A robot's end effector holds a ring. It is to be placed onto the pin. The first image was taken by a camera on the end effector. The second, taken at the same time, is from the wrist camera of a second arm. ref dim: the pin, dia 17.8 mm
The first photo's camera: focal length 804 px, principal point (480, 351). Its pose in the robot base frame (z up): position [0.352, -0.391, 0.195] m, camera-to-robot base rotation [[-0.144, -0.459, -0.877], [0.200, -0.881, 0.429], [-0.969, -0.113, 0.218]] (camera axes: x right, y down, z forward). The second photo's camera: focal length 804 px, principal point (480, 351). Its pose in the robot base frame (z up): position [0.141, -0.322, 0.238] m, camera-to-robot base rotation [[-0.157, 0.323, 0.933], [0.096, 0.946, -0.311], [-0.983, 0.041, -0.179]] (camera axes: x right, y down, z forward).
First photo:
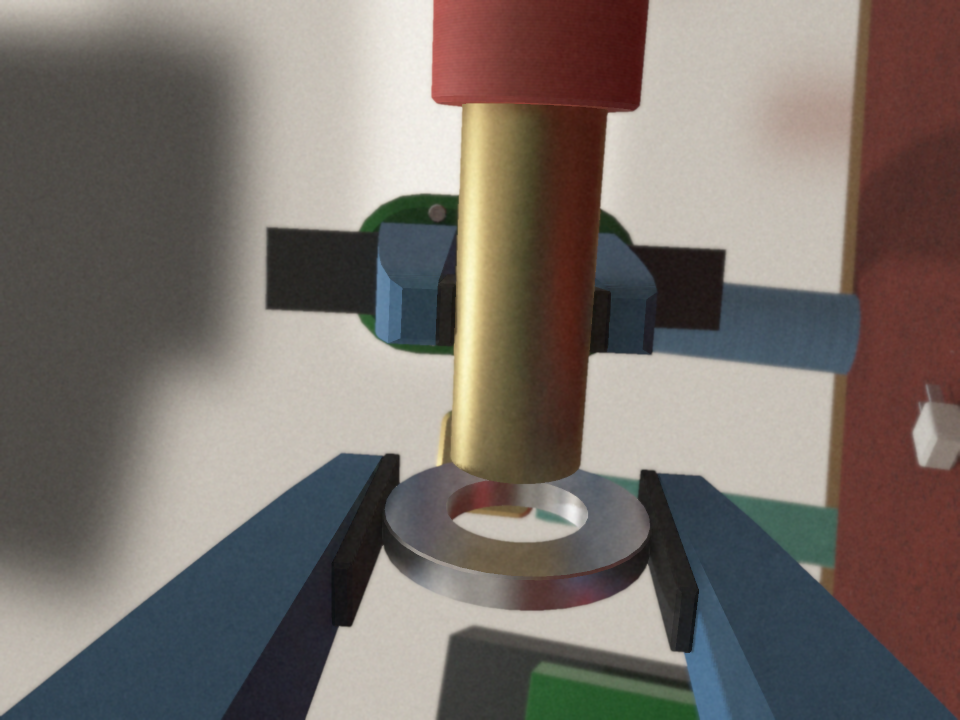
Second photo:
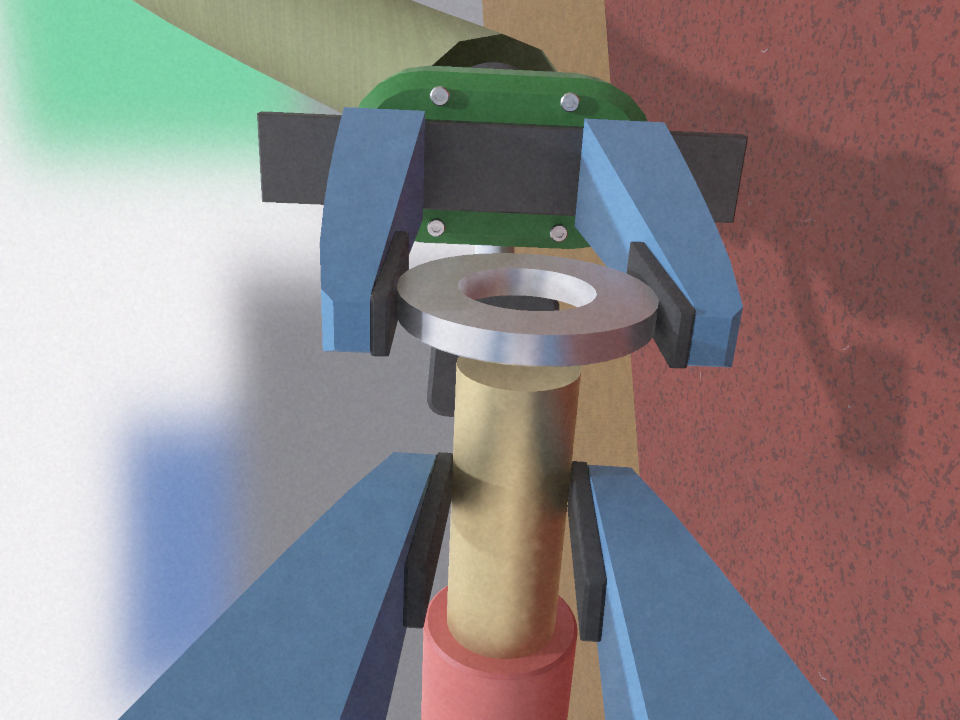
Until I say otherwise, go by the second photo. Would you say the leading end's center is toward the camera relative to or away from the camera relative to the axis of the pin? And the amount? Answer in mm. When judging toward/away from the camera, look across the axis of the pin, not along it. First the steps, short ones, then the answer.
Leading end at (524, 316), pin at (518, 364)
Gap along the axis ≈ 6.7 mm
Pushed straight on, it lands at (521, 360)
Its miss has a component of 5.0 px away from the camera
Scale that way ≈ 2.71 px/mm
Offset = 5.0 / 2.71 = 1.8 mm
Answer: away, 1.8 mm
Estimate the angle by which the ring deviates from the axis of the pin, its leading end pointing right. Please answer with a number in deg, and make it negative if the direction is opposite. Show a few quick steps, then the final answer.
Leading end at (524, 316)
10 mm back along its center line: (529, 248)
If it were straight, that would be at (529, 248)
The difference has a component of 0.0 px left
At about 7.29 px/mm, that's 0.0 / 7.29 = 0.0 mm
Its rear end leans asin(0.0 / 10) = 0° that way
Answer: 0
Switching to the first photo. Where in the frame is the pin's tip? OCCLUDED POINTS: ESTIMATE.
(515, 456)
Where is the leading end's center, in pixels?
(516, 507)
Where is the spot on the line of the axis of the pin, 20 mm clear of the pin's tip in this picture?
(508, 587)
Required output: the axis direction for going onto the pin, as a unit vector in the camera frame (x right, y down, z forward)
[0.04, -0.97, -0.25]
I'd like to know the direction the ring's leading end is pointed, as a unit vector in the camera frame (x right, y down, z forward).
[0.04, -0.97, -0.25]
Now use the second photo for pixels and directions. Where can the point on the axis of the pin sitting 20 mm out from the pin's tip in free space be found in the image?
(528, 227)
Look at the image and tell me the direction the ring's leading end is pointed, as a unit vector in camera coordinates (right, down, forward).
[-0.05, 0.92, 0.38]
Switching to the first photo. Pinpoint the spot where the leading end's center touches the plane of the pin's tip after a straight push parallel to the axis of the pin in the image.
(519, 462)
